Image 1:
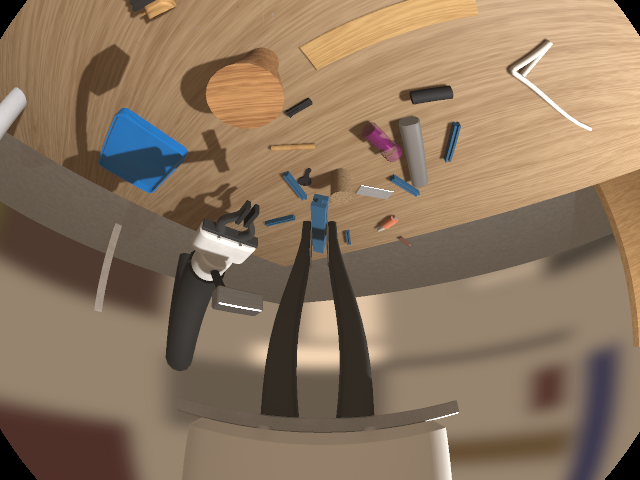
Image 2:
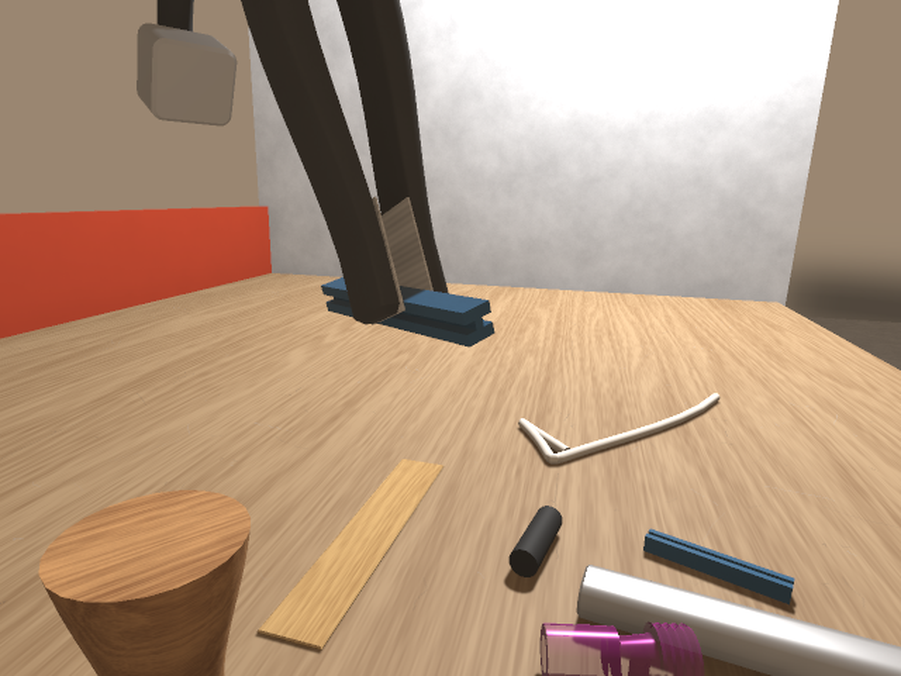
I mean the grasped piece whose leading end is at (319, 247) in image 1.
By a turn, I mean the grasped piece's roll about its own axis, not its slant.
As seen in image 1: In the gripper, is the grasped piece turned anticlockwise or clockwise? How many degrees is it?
14° clockwise
